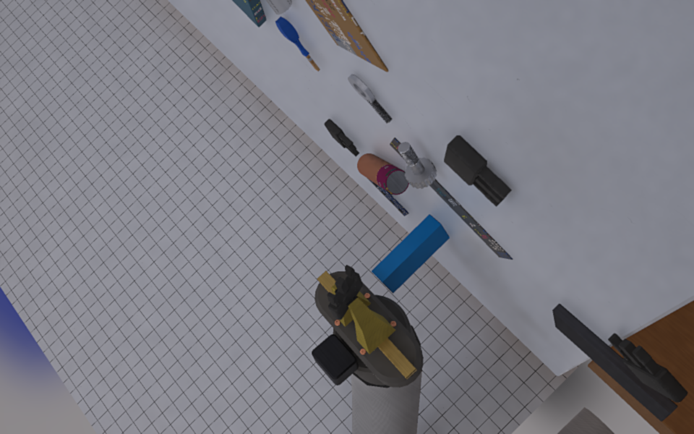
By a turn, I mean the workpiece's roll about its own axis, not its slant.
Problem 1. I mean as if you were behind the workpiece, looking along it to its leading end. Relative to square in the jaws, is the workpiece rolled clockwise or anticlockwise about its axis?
clockwise
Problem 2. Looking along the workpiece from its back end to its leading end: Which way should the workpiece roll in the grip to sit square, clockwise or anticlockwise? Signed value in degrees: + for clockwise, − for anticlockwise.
-19
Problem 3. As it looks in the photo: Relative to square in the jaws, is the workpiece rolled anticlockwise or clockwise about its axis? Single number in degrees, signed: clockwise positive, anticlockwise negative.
-19
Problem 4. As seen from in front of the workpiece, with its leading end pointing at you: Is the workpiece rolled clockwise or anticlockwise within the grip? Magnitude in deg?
anticlockwise, 19°
